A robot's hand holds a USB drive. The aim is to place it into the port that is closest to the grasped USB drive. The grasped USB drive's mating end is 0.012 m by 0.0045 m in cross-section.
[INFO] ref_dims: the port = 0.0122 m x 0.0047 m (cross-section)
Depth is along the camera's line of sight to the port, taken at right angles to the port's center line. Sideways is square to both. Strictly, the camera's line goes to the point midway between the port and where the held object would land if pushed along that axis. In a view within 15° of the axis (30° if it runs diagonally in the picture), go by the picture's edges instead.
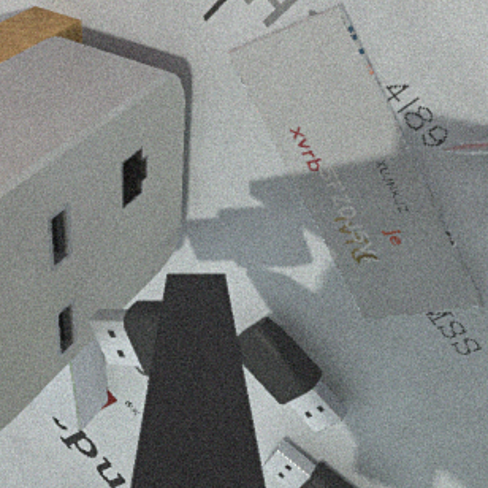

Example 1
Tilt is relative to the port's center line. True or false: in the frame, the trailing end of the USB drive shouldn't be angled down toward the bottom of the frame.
False

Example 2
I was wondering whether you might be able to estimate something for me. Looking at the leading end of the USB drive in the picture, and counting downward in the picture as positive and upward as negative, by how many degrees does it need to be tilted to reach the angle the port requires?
-16.3°

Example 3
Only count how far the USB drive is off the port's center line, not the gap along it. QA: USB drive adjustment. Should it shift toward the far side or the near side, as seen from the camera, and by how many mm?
Near side, 2.8 mm

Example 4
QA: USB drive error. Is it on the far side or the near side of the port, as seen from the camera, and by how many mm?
Far side, 2.8 mm

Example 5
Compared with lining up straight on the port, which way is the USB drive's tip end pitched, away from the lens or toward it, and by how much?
Away from the lens, 21.8°

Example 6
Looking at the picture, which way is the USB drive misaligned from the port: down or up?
Up
